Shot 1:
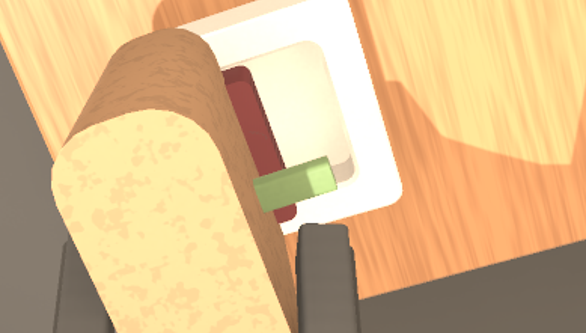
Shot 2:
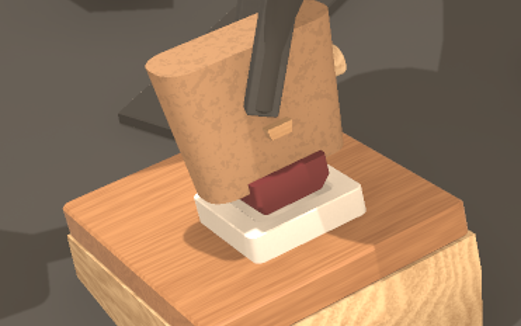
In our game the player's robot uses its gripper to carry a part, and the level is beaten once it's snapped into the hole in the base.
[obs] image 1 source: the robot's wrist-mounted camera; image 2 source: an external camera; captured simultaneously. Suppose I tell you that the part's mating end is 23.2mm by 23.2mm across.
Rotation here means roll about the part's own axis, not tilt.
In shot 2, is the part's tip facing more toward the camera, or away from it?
Away
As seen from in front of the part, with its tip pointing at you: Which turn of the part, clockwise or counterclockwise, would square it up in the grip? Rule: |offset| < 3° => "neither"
Counterclockwise
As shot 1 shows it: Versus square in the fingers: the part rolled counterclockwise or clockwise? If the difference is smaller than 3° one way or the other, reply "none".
Counterclockwise
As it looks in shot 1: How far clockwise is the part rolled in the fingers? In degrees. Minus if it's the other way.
-21
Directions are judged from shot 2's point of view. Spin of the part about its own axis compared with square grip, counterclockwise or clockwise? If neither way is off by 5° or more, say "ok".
Counterclockwise
